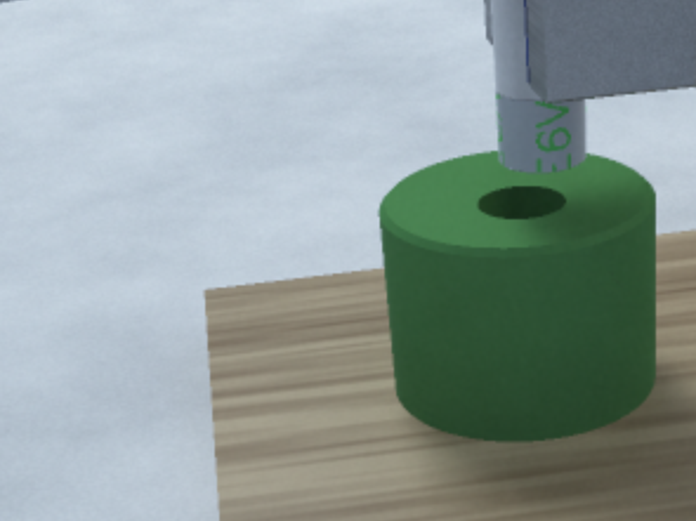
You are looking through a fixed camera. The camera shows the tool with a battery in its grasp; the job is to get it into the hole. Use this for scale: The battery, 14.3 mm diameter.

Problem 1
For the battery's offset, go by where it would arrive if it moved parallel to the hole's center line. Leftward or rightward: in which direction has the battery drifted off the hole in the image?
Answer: Rightward
